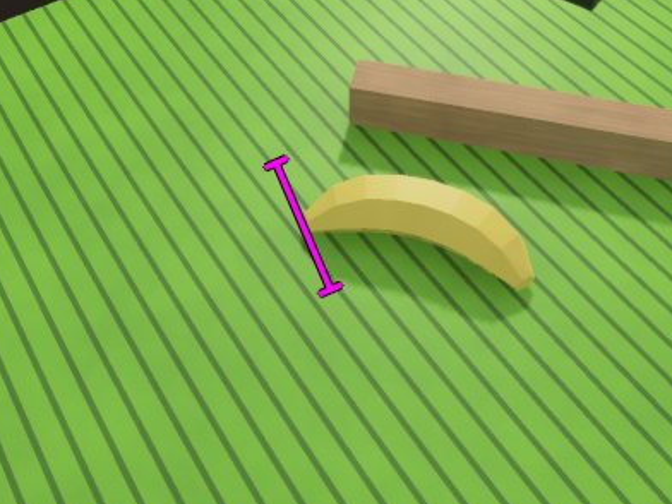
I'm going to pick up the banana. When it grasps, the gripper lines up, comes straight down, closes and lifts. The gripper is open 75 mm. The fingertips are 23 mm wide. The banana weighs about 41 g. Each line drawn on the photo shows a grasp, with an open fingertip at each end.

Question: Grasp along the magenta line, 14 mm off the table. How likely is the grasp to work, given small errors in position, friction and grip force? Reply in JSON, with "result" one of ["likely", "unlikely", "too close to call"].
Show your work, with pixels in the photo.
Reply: Open fingertips: (275, 163) and (330, 289)
Way in: clear.
The fingers overlap it by 1 mm from their tips.
They only catch its edge, so the first finger pushes it aside.
Answer: {"result": "unlikely"}
